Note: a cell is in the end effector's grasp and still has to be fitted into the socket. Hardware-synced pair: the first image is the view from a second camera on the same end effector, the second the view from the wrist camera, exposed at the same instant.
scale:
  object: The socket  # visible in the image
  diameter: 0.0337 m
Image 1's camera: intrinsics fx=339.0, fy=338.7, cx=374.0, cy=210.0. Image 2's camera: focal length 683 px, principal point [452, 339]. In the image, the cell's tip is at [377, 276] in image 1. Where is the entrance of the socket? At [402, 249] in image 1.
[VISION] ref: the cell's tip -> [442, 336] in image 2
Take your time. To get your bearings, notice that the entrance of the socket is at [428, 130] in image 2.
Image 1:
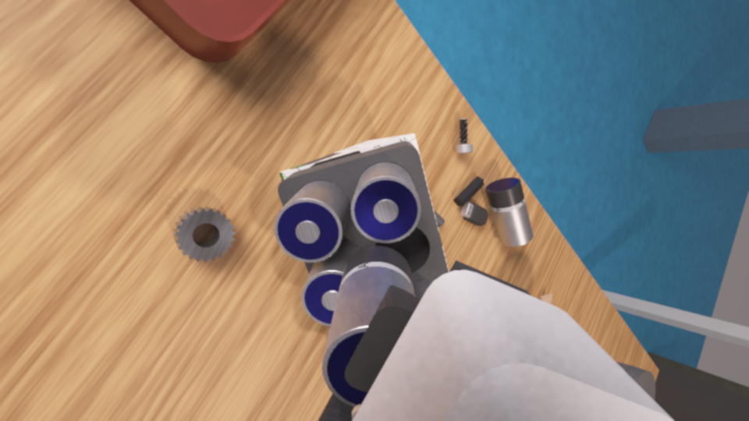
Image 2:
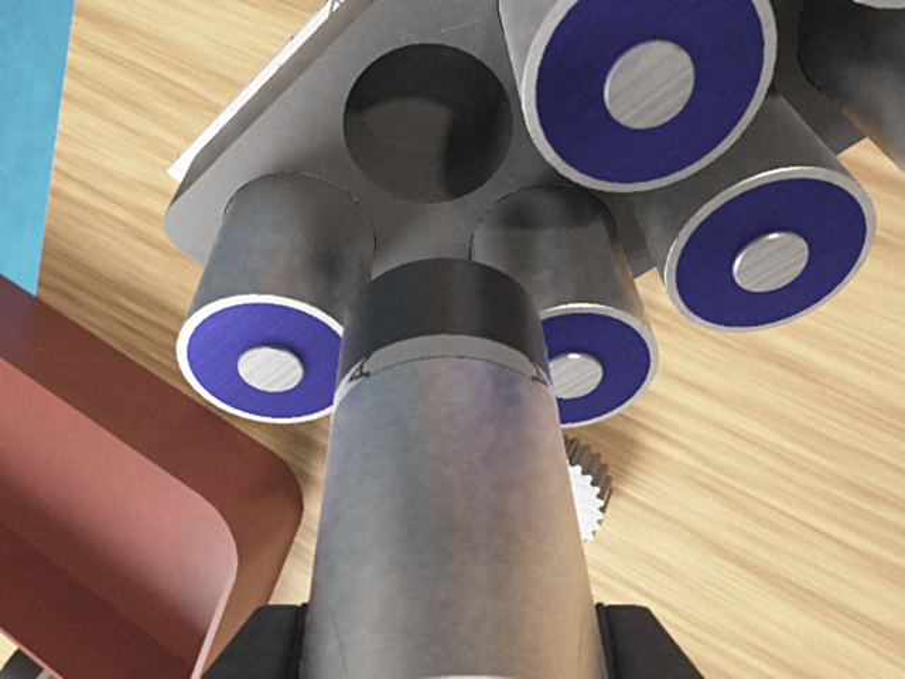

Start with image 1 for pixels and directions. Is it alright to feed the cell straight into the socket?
No. Move the cell 14 mm to the right and 6 mm away from the viewer. Then guide it straight in.
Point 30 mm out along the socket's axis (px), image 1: [405, 273]
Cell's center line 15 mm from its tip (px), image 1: [376, 293]
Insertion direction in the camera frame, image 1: [0.02, -0.30, 0.95]
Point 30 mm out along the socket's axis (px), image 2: [429, 213]
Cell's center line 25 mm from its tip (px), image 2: [446, 457]
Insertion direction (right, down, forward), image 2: [-0.03, -0.69, 0.73]
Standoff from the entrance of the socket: 43 mm
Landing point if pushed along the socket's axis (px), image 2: [438, 197]
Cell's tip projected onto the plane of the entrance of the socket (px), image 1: [378, 242]
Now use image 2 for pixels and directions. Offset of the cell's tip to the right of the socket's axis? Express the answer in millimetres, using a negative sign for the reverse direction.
2
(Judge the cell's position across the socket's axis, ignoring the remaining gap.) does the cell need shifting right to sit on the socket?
no
